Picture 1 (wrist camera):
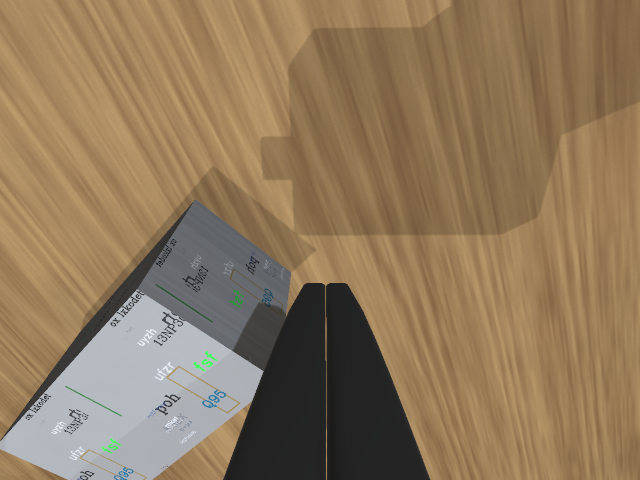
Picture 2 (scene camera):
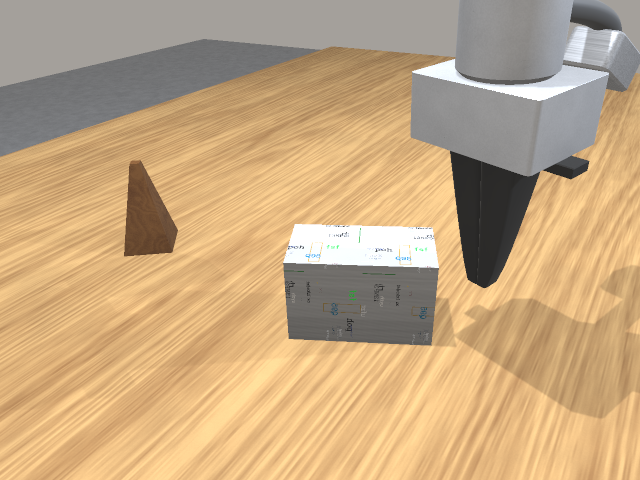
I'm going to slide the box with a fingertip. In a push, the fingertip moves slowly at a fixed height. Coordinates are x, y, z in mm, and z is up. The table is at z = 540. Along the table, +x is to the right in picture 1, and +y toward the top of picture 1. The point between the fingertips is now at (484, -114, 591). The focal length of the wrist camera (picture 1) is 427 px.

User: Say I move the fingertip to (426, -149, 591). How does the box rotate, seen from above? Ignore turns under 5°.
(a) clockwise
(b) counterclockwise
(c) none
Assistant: c
